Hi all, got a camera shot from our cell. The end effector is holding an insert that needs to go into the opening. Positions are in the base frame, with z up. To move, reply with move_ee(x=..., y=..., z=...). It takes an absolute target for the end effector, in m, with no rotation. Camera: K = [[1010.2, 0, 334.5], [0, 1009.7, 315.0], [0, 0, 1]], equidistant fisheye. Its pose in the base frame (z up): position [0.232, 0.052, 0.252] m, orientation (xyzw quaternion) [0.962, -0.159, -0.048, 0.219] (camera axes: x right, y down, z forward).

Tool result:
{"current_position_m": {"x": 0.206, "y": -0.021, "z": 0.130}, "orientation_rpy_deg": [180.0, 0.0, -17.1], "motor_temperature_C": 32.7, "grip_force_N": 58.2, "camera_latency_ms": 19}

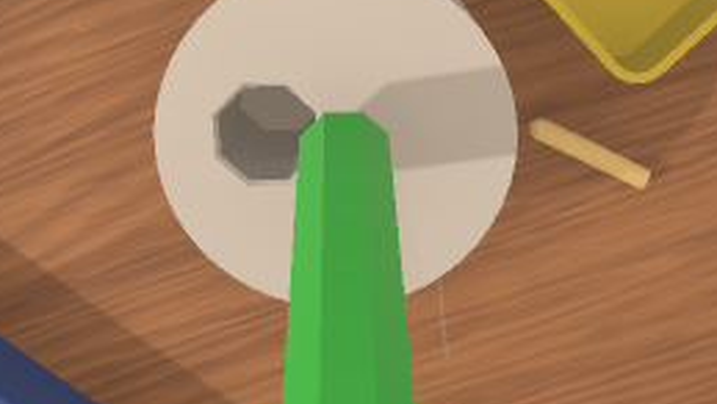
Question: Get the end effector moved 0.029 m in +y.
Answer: move_ee(x=0.206, y=0.008, z=0.130)
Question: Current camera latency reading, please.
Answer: 19 ms
